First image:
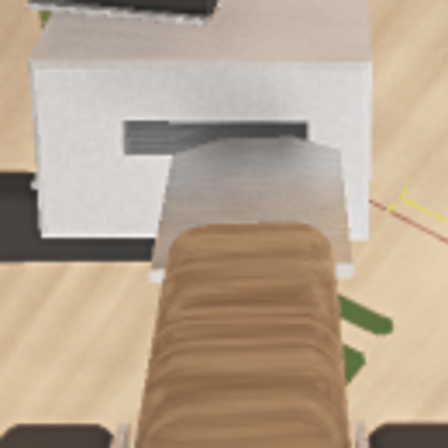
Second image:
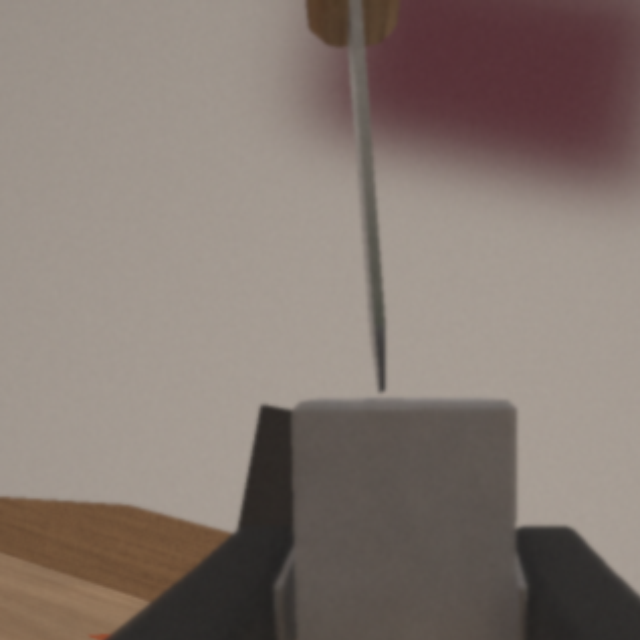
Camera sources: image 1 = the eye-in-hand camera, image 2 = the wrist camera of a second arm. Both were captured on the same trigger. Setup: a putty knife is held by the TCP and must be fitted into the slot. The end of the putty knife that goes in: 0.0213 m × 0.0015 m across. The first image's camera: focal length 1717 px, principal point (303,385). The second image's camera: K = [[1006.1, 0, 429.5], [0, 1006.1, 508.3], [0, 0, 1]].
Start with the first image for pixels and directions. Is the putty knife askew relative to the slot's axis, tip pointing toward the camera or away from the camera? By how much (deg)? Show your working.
If it were straight, the putty knife would be seen about 20° from end-on
It's seen about 16° from end-on
Its rear end leans 20 - 16 = 4° toward the camera, so its tip points away from the camera
Answer: away, 4 degrees
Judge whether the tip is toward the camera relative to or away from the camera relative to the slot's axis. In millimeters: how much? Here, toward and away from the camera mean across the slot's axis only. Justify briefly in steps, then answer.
The first image: tip at (257,140), slot at (214,139)
The second image: tip at (381,391), slot at (383,399)
Let g be the gap along the axis, d the offset away from the first image's camera, and s the offset to the right in the first image
s ≈ 5.5 mm
In the first image it looks -0.9 mm out along the axis: 0.35 g + 0.94 d - 0.03 s = -0.9
In the second image it looks 1.1 mm out along the axis: 1.0 g + 0.01 s = 1.1
Solving: g = 1.0 mm, d = -1.2 mm
Answer: toward, 1.2 mm
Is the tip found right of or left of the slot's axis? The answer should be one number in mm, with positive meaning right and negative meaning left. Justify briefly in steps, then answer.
Tip at (257,140), slot at (214,139)
Gap along the axis ≈ 1.0 mm
Pushed straight in, it lands at (257,137)
Its miss has a component of 41.8 px right
Scale that way ≈ 7.63 px/mm
Offset = 41.8 / 7.63 = 5.5 mm
Answer: +5.5
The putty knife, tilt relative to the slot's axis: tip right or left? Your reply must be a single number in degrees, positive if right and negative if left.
-1
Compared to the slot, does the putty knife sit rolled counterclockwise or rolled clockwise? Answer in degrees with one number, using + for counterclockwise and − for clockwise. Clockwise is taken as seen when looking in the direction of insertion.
+2
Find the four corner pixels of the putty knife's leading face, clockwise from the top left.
(221,138), (292,136), (292,142), (221,144)
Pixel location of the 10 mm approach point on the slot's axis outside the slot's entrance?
(209,166)
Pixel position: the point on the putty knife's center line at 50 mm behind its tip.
(251,276)
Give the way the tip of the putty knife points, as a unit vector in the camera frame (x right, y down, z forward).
[-0.01, -0.41, 0.91]
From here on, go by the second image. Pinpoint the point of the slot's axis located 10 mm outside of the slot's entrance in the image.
(383,323)
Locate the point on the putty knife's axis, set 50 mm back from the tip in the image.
(353,19)
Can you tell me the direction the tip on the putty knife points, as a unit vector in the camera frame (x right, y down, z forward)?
[0.07, 0.99, 0.09]
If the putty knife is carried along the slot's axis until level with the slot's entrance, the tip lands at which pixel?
(381,398)
